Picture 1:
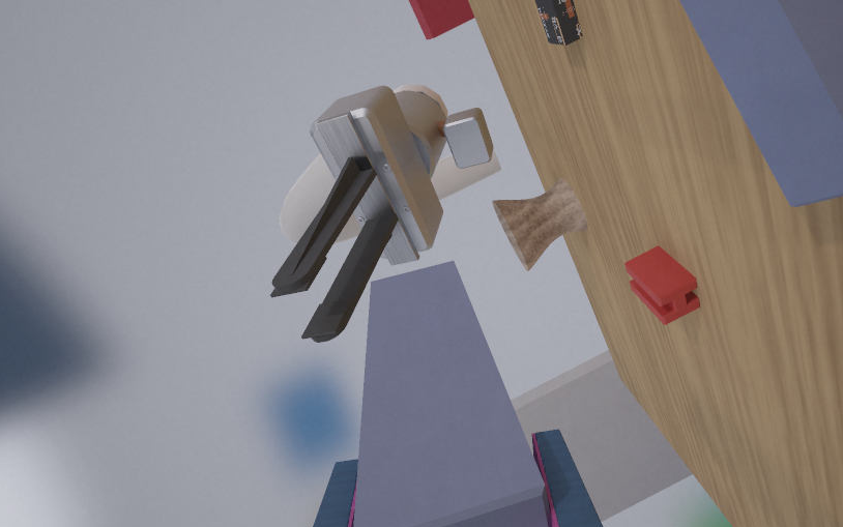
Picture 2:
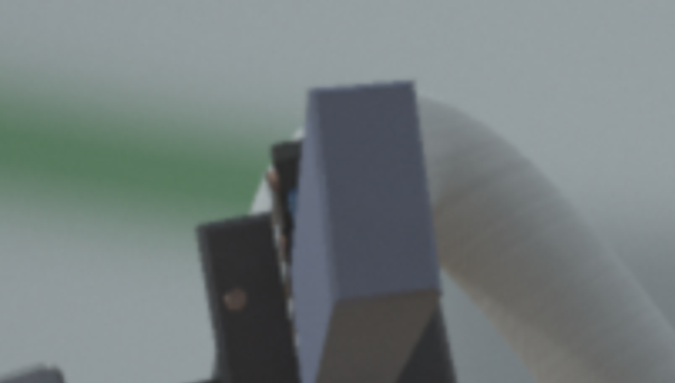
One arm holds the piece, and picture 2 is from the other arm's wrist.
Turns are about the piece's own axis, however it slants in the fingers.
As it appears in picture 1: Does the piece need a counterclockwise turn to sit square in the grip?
No
